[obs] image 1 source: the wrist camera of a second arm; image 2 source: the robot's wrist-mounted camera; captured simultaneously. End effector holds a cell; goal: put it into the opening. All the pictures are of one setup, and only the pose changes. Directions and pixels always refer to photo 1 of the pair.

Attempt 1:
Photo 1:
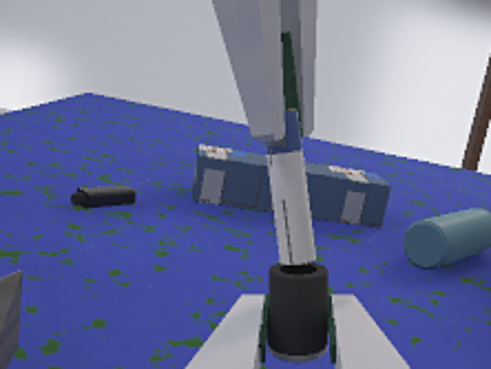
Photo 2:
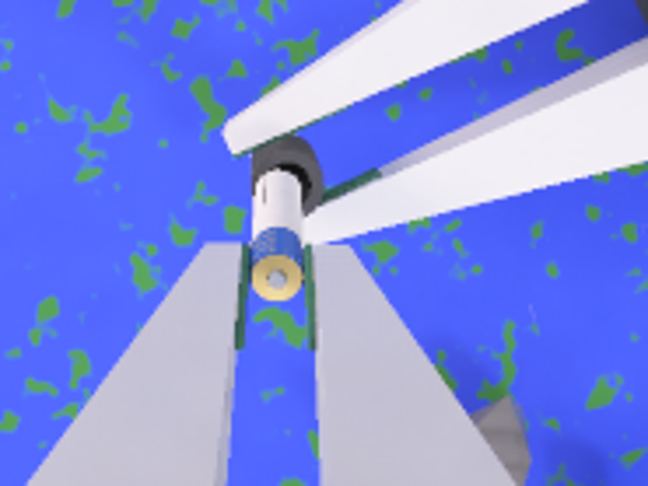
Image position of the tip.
[298, 261]

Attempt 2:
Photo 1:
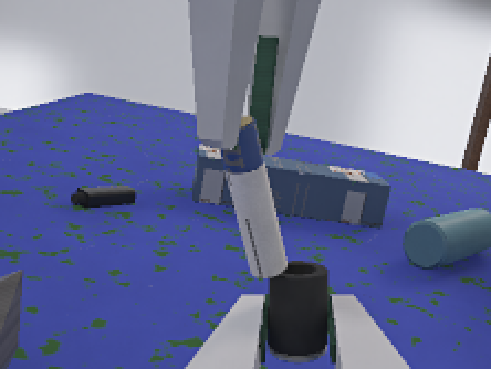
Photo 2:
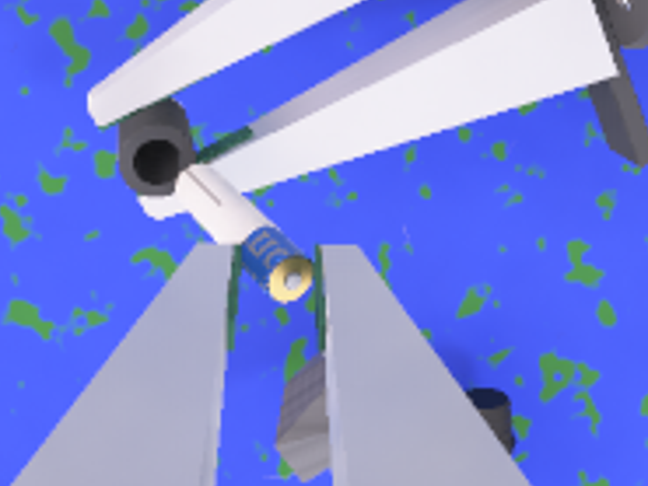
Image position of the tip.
[269, 268]

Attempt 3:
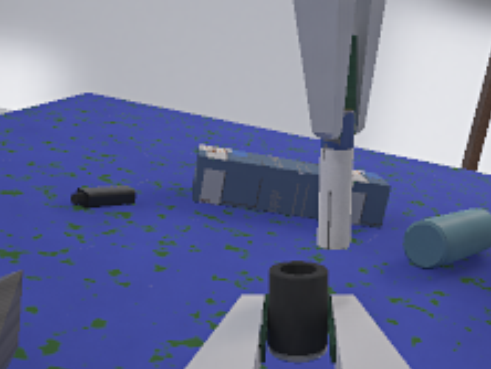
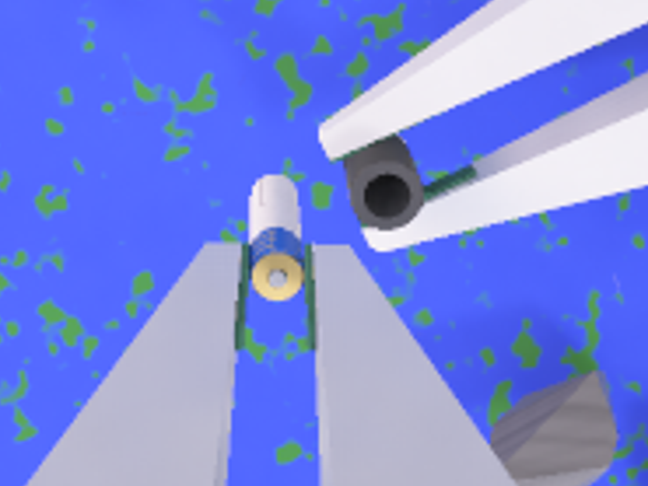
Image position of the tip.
[333, 245]

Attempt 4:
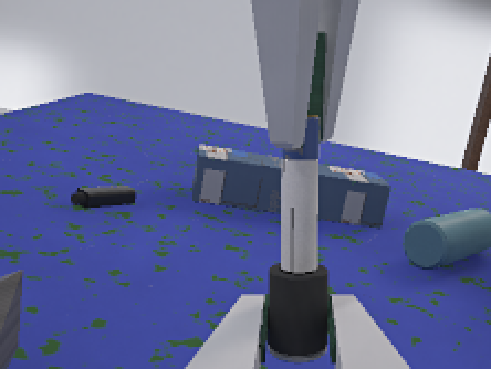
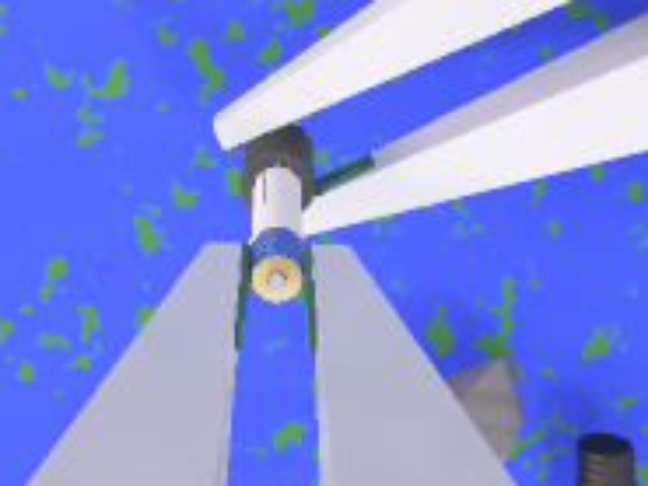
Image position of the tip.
[298, 268]

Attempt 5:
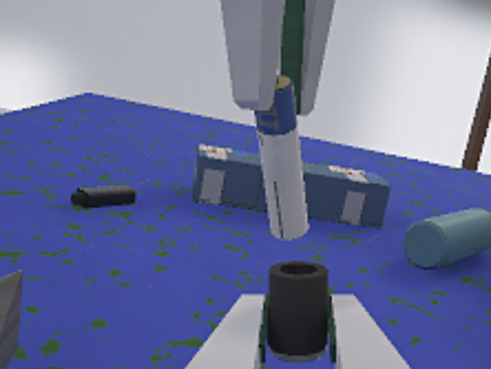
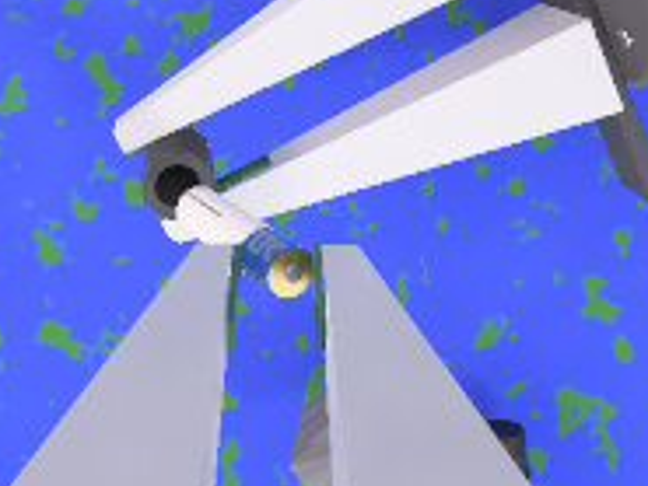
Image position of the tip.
[289, 229]
